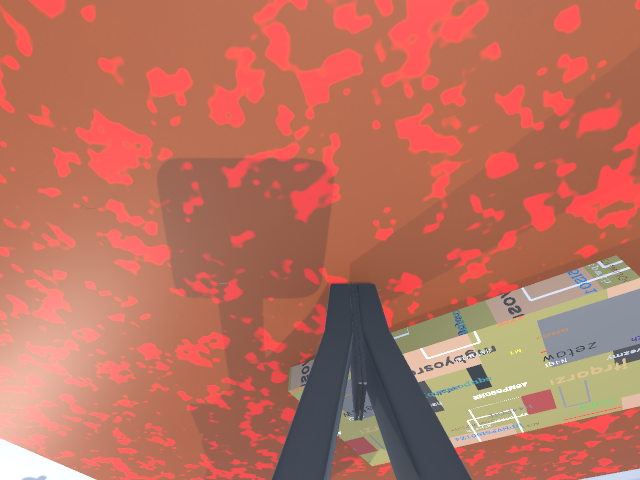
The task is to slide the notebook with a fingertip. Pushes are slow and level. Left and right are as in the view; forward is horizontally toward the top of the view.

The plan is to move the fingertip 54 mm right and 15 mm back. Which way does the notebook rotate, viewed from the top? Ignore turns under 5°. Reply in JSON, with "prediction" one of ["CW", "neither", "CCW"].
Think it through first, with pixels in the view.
The push goes from [351, 303] to [492, 332].
In the view, it goes mostly right.
The center of mass is at [465, 385].
The push's line passes above the center of mass.
Pushing right, above the center of mass, turns it clockwise.
Answer: {"prediction": "CW"}

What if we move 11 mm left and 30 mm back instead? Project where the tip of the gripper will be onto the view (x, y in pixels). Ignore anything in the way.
[320, 355]

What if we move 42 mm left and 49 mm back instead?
[250, 381]
